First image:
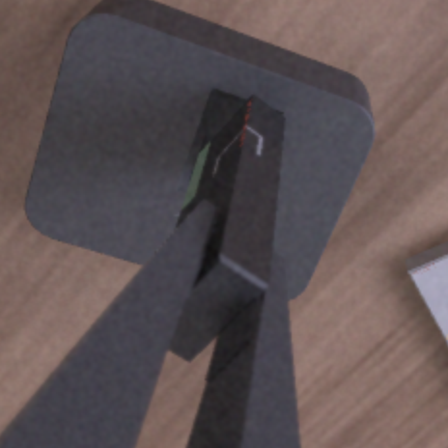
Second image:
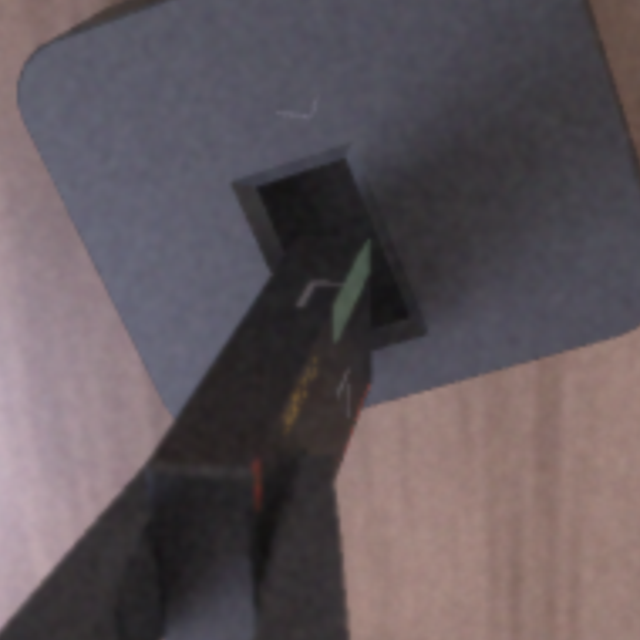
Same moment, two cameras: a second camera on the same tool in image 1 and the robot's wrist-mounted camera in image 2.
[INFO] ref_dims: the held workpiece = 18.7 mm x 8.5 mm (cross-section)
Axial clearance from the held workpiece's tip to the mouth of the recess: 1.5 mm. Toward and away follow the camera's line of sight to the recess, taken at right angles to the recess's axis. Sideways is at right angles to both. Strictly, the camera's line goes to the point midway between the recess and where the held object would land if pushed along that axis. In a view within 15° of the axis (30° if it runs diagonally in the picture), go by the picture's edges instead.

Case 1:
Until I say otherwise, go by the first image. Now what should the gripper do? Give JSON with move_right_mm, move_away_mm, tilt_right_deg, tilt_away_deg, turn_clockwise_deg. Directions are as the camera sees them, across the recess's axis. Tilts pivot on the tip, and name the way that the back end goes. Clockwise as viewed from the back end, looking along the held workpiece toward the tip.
{"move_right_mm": -1.9, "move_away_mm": 5.3, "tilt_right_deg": 0, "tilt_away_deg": -2, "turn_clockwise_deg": -19}
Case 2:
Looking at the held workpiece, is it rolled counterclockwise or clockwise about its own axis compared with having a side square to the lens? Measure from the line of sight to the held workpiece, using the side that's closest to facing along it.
Clockwise
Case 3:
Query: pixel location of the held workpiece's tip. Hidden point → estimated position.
(241, 135)
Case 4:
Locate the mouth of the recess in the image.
(228, 152)
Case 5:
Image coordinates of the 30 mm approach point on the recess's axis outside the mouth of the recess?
(210, 226)
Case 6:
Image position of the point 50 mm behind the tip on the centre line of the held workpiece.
(209, 287)
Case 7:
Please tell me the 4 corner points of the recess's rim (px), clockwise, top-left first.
(218, 98), (271, 117), (238, 201), (187, 185)
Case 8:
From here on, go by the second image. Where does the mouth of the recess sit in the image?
(331, 259)
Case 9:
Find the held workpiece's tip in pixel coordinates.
(336, 307)
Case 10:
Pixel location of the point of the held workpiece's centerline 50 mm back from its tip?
(224, 533)
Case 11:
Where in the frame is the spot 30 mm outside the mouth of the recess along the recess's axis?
(280, 374)
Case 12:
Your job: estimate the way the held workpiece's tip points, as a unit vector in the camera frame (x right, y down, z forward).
[0.09, -0.36, 0.93]
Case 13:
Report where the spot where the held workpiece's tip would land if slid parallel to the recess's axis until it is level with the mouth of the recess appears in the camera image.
(338, 302)
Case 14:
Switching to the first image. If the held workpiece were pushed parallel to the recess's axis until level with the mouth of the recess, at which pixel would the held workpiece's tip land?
(242, 132)
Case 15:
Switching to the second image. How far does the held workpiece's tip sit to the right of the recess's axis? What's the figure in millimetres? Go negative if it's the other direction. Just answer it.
3
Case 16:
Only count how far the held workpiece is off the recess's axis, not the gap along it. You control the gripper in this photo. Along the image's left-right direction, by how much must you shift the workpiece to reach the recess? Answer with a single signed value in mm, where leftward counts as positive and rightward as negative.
+3 mm
